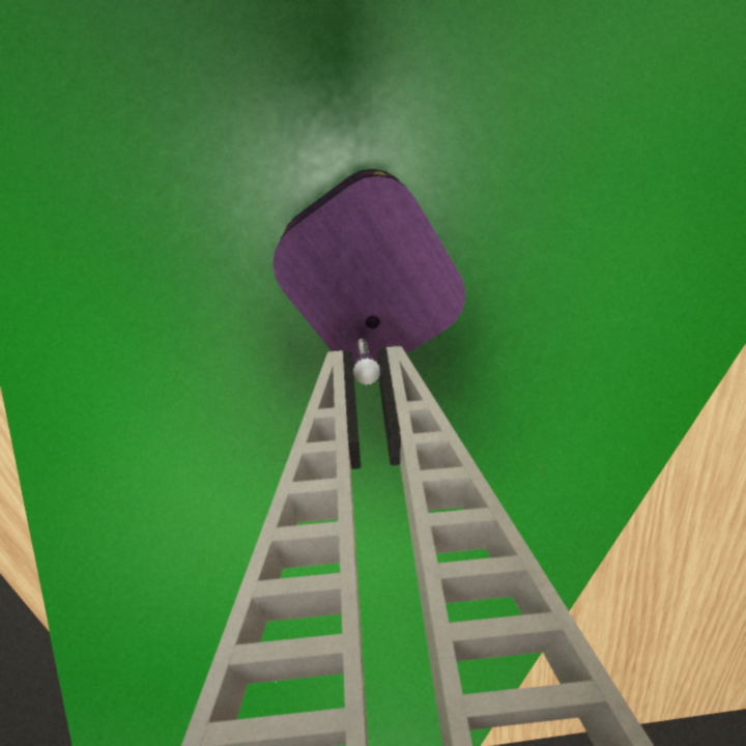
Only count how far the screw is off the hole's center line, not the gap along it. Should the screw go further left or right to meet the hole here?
right

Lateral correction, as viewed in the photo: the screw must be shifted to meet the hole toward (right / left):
Right

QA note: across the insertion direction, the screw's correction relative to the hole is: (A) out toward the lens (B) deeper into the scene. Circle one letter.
A

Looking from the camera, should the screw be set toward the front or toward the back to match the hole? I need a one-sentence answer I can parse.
It should be set toward the front.

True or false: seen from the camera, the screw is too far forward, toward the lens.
False

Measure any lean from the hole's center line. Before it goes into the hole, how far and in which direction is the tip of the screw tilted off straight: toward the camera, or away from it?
8° away from the camera

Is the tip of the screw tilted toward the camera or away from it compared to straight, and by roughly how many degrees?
Away from the camera, 8°
